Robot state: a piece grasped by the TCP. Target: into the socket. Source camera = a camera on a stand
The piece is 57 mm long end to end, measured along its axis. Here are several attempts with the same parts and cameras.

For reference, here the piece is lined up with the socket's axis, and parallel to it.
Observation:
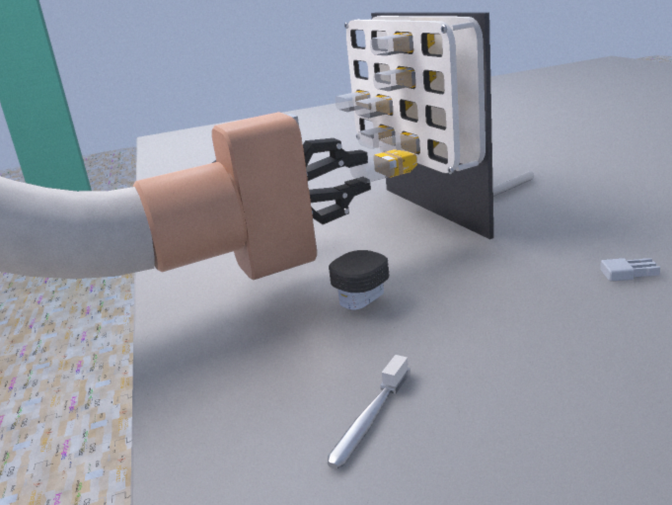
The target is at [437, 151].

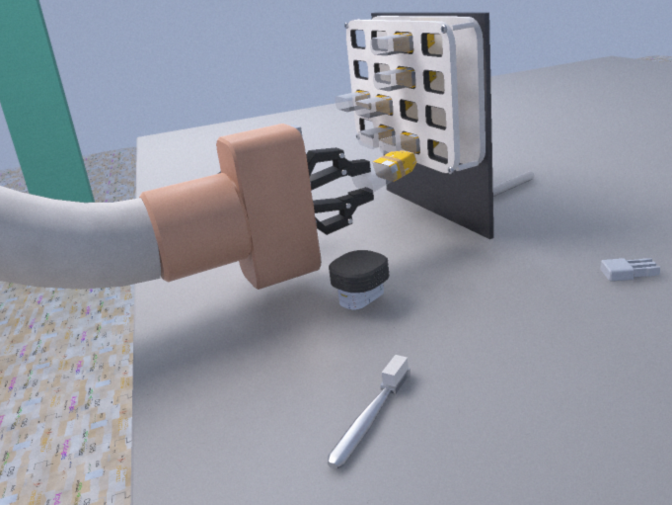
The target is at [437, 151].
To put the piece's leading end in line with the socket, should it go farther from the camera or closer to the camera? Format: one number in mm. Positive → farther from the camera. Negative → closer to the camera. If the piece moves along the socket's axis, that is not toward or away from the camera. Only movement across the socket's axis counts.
-6
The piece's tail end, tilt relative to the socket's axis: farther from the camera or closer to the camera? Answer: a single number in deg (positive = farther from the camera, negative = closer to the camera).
-1.3
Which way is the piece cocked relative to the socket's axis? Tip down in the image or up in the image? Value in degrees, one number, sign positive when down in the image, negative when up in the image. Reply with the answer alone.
-12.3
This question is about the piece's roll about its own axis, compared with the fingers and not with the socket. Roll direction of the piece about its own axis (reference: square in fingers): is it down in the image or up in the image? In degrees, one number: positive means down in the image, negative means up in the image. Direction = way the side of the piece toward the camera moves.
-0.5
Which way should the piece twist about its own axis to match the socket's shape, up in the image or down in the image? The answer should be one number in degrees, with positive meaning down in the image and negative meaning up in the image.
1.5
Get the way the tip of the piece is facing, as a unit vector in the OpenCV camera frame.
[0.80, -0.46, 0.38]

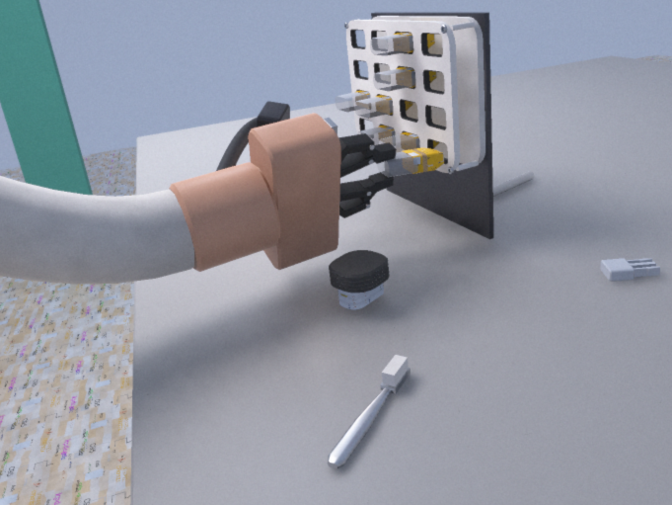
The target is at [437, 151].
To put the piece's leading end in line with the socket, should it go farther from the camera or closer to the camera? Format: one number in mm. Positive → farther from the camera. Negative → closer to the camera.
7
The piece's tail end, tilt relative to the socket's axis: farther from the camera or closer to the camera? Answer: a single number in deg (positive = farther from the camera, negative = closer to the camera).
9.5
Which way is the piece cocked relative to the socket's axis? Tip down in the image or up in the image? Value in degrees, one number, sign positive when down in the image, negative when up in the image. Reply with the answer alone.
5.1
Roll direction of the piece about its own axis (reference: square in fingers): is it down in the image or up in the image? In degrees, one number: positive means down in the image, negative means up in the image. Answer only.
-21.7
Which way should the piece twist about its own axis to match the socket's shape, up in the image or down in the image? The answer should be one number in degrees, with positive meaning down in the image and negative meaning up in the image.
1.6
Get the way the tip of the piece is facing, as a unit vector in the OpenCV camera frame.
[0.96, -0.18, 0.23]

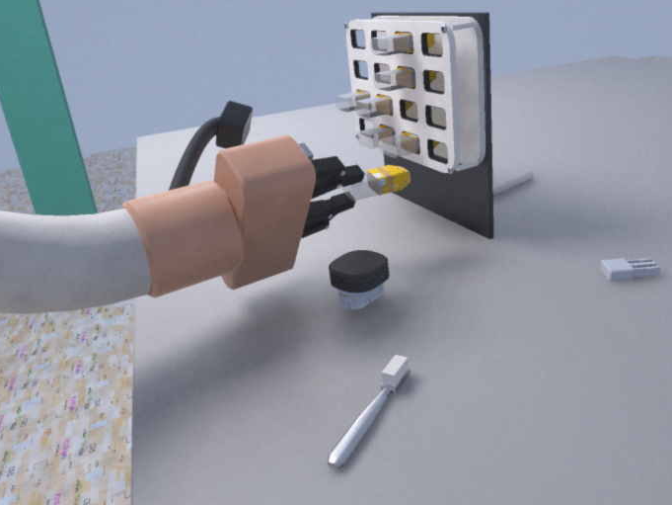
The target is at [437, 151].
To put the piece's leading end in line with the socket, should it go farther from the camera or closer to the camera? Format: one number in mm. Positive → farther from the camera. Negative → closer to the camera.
9
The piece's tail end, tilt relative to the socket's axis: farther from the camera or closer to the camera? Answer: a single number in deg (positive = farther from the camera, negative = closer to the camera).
9.1
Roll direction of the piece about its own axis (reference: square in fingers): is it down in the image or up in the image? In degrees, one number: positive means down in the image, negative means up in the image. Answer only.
-28.9
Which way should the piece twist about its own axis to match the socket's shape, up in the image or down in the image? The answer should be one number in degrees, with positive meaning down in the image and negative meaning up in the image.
-1.0
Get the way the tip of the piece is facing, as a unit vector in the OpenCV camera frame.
[0.94, -0.24, 0.24]

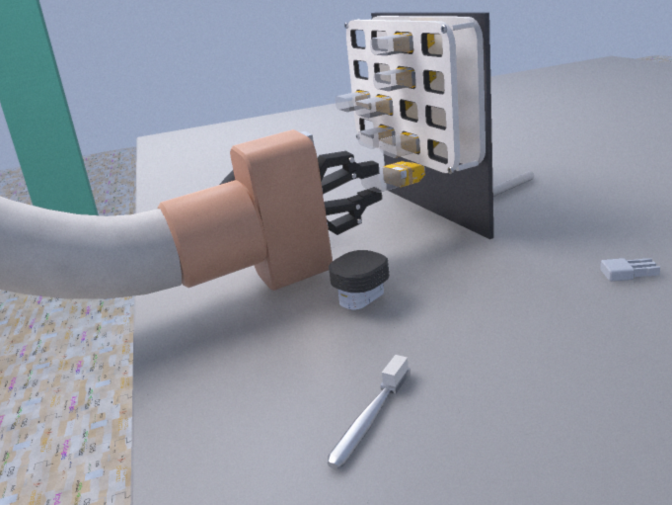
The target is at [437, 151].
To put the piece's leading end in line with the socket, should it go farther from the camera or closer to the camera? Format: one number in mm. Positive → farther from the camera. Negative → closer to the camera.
-21
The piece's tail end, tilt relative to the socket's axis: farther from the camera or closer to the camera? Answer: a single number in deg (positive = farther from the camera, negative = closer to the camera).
-4.9
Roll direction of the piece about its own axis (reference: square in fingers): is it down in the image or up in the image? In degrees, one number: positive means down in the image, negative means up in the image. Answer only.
-5.1
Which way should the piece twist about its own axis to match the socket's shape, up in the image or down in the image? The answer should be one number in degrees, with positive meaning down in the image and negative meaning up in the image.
2.6
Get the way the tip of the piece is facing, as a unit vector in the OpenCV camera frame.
[0.85, -0.26, 0.46]

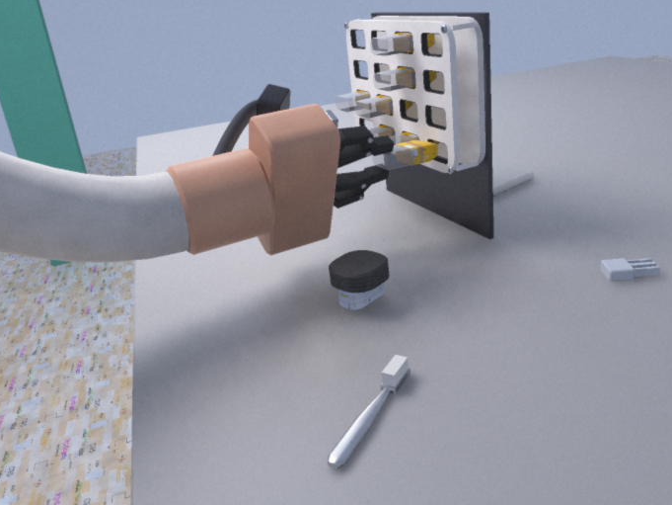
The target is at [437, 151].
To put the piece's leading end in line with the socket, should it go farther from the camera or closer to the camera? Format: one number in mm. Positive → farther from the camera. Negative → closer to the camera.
-5
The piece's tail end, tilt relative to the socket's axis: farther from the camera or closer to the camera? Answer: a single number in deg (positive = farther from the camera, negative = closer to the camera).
2.1
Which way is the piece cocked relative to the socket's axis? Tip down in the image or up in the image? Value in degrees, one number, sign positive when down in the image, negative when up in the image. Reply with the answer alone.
2.2
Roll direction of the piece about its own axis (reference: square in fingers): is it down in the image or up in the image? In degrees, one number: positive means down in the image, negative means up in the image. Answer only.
-26.9
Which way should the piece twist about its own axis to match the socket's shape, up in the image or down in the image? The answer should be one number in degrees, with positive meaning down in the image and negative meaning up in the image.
1.9
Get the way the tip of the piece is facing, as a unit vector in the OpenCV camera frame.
[0.91, -0.22, 0.36]

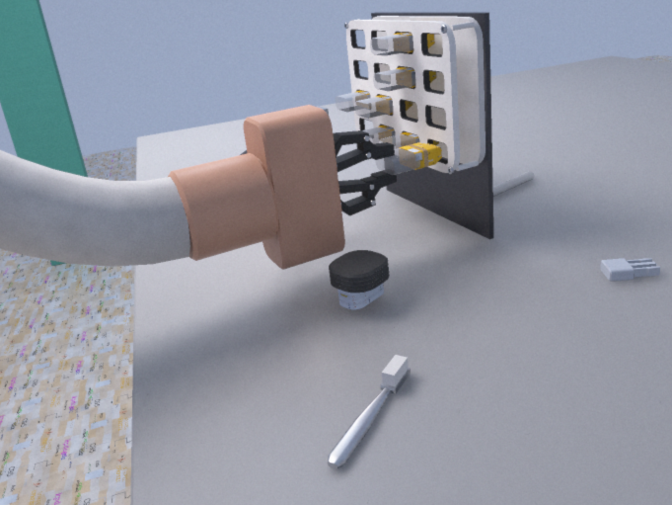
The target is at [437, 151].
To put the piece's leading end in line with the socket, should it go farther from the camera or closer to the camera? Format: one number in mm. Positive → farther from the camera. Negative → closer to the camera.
0
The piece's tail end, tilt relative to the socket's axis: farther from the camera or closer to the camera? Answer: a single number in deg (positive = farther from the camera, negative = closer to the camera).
-0.1
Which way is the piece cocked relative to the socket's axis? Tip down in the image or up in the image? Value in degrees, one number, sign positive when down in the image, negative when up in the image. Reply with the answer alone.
0.1
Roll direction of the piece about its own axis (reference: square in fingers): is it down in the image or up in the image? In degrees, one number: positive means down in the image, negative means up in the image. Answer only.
0.0
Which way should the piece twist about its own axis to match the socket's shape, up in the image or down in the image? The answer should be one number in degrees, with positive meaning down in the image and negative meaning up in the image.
0.0
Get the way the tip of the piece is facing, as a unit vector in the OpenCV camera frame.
[0.89, -0.26, 0.39]

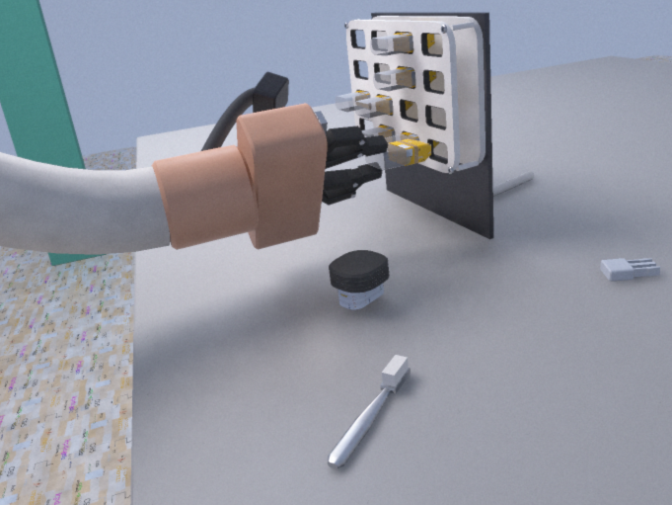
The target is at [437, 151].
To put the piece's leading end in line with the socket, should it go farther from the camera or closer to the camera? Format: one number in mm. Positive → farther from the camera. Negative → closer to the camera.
-1
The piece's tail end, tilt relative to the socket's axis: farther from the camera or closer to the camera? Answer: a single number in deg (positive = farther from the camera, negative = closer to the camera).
-4.2
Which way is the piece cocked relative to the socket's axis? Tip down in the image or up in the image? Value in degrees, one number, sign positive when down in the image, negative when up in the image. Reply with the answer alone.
1.5
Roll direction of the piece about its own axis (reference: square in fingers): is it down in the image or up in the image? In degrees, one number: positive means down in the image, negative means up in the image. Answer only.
-28.8
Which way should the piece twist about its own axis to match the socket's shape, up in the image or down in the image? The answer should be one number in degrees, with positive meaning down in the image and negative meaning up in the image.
-1.5
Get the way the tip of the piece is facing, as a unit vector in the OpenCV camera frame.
[0.86, -0.23, 0.45]
